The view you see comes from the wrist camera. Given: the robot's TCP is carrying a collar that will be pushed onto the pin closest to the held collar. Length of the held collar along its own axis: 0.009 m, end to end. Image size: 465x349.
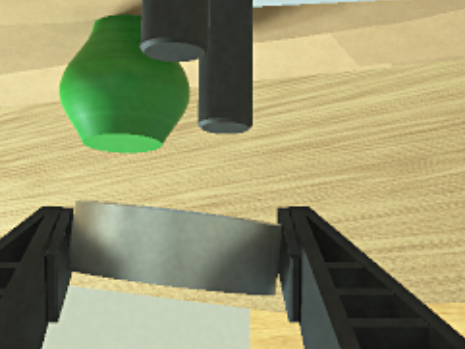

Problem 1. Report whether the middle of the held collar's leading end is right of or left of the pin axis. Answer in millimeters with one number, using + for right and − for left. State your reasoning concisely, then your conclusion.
Leading end at (179, 212), pin at (174, 52)
Gap along the axis ≈ 21.3 mm
Pushed straight on, it lands at (183, 61)
Its miss has a component of 9.0 px right
Scale that way ≈ 7.2 px/mm
Offset = 9.0 / 7.2 = 1.2 mm
Answer: 1.2
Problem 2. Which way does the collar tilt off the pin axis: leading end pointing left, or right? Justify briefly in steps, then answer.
Leading end at (179, 212)
10 mm back along its center line: (170, 289)
If it were straight, that would be at (177, 289)
The difference has a component of 7.1 px left
At about 7.64 px/mm, that's 7.1 / 7.64 = 0.9 mm
Its back end leans asin(0.9 / 10) = 5° that way, so its leading end points right
Answer: right
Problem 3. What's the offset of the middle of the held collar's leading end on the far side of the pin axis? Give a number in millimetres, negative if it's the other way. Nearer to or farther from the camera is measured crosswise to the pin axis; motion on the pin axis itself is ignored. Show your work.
Leading end at (179, 212), pin at (174, 52)
Gap along the axis ≈ 21.3 mm
Pushed straight on, it lands at (183, 61)
Its miss has a component of 8.4 px away from the camera
Scale that way ≈ 2.29 px/mm
Offset = 8.4 / 2.29 = 3.7 mm
Answer: 3.7
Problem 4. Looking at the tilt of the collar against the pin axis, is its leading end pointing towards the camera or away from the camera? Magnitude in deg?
towards, 9°
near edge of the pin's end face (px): (174, 42)
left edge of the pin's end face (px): (144, 51)
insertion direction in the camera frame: [0.02, -0.94, 0.35]
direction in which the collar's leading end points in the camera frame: [0.12, -0.97, 0.20]
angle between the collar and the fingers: 70°
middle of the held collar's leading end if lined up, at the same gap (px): (169, 207)
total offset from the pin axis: 3.9 mm
